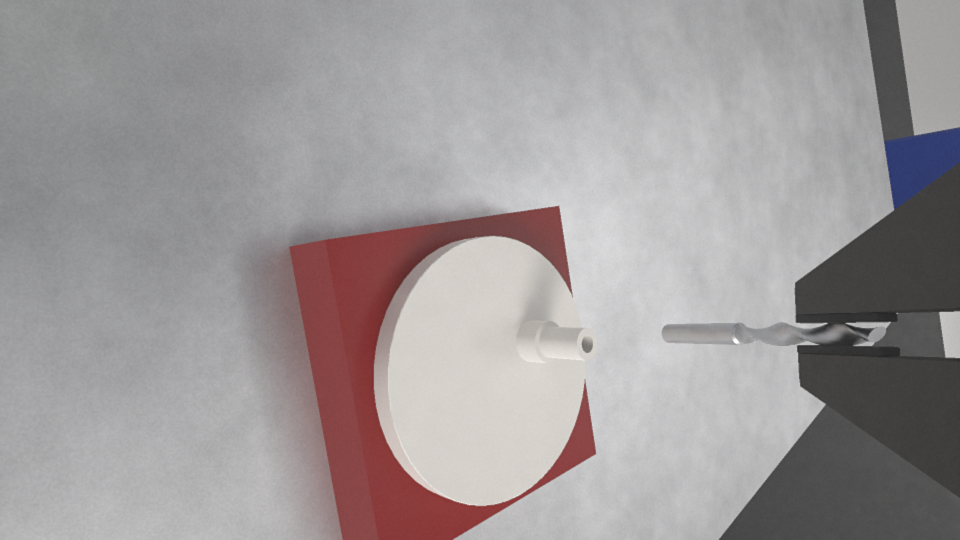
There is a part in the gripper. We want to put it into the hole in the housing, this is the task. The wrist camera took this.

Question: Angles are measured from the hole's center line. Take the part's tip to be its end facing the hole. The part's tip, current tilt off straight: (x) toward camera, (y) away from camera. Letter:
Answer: y
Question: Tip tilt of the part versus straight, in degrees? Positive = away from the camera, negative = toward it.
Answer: +20°
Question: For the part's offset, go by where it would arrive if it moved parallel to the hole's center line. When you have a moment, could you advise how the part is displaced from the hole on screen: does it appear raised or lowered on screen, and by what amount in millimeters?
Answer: Raised, 4.3 mm
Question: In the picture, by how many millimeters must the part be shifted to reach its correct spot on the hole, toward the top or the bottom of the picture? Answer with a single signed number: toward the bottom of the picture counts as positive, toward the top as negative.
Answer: +4.3 mm
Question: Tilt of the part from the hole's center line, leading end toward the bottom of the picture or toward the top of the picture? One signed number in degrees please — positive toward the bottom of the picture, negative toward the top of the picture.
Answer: +1
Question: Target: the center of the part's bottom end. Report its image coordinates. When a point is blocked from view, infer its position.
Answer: [668, 333]
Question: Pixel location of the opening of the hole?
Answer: [587, 344]
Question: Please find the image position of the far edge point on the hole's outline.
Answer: [593, 344]
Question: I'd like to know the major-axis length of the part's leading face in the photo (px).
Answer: 15 px
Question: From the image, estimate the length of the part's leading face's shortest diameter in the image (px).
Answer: 12 px
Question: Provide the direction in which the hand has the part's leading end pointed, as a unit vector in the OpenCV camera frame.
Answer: [-0.35, 0.10, 0.93]
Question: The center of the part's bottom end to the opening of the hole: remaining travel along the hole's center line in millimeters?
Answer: 29.7 mm
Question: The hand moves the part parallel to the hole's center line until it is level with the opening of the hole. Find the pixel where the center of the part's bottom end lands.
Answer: [587, 330]
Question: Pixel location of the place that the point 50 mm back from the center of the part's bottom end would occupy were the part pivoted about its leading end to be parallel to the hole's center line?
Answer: [863, 340]
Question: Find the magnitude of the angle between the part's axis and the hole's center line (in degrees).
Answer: 20°
